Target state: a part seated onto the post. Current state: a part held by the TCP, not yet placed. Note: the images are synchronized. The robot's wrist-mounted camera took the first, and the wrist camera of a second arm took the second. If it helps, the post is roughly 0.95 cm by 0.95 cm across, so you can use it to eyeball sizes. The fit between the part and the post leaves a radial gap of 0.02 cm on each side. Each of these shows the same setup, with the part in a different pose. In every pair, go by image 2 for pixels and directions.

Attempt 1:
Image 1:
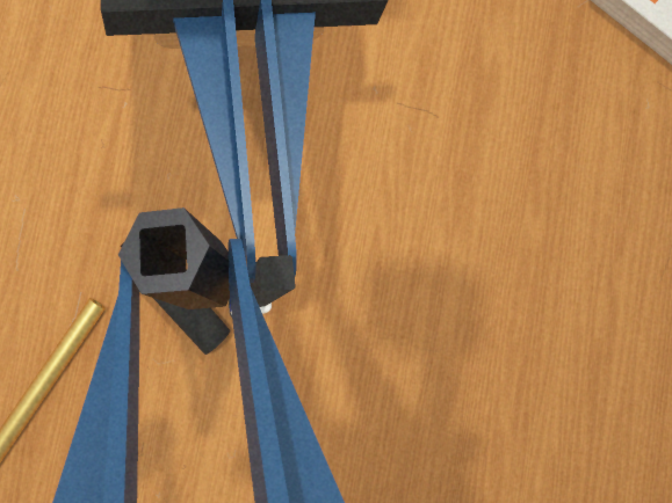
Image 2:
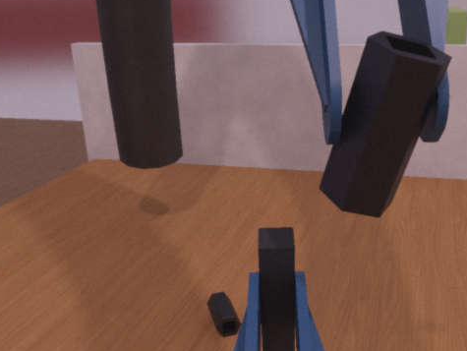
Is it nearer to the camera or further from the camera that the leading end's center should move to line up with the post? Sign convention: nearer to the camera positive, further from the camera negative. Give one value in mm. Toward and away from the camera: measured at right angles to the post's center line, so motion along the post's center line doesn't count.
2.6

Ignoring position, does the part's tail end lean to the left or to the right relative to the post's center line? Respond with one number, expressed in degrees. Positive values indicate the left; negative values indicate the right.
-14
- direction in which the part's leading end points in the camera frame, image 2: [-0.24, 0.81, 0.53]
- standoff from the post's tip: 11.6 mm

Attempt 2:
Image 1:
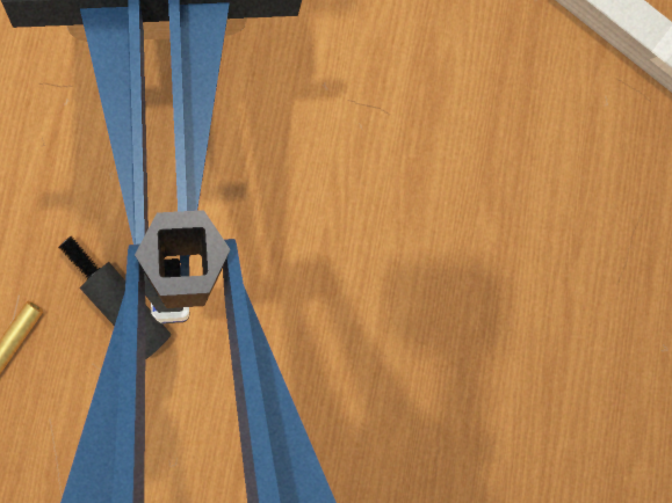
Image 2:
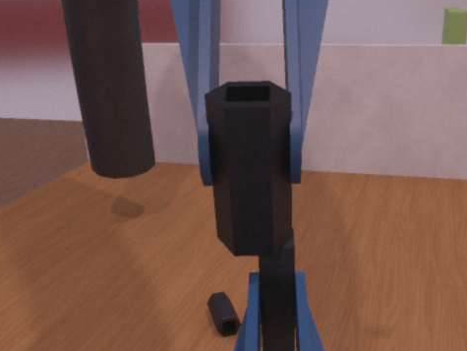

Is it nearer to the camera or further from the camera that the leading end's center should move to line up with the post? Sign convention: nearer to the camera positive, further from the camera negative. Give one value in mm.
-0.3

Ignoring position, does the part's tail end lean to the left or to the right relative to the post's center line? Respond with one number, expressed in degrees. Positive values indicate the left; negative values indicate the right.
0
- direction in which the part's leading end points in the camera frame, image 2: [0.01, 0.85, 0.52]
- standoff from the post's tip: 0.6 mm

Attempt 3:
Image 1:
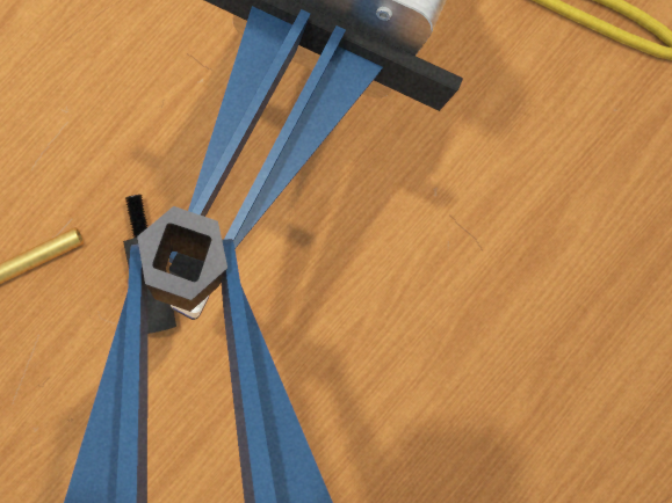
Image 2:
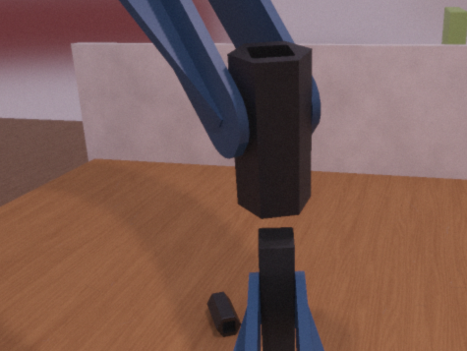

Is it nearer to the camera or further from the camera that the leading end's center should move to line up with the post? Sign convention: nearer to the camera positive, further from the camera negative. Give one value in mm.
4.8

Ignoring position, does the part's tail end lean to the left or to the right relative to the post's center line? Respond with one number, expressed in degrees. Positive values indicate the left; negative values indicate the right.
0
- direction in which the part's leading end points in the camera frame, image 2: [0.02, 0.86, 0.51]
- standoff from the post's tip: 8.3 mm

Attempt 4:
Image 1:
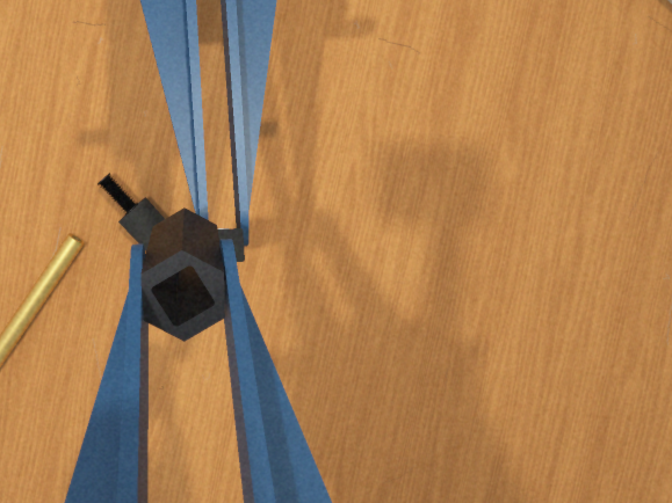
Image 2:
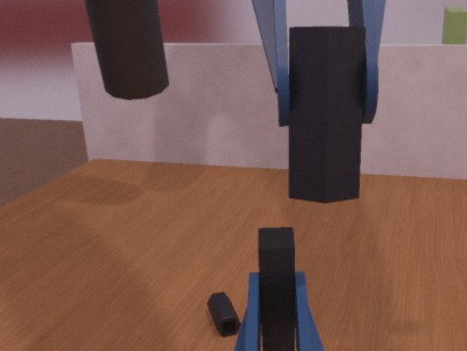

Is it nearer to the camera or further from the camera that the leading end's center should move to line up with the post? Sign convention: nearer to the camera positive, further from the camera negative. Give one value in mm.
-0.6

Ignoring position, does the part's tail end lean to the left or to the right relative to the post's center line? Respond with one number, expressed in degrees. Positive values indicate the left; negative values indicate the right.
0
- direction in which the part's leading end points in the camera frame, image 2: [0.00, 0.96, 0.26]
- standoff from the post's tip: 13.8 mm

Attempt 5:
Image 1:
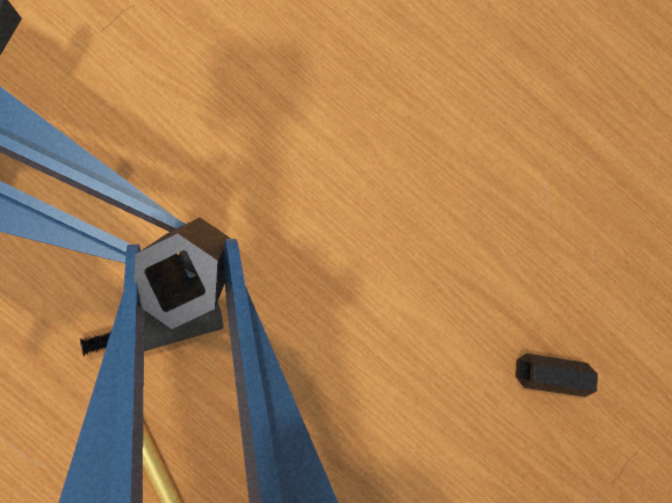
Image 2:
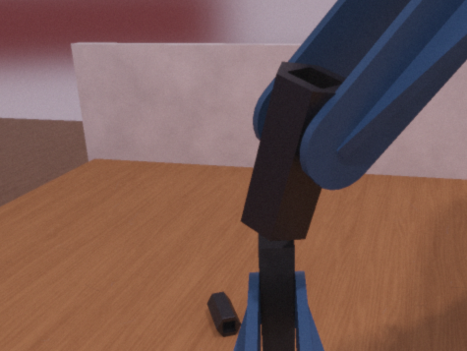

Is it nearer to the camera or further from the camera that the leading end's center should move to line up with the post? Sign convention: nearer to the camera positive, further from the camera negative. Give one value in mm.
0.1

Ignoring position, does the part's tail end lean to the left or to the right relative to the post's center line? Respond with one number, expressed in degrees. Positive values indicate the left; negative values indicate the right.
-14
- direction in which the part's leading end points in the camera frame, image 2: [-0.24, 0.83, 0.51]
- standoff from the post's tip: 5.1 mm
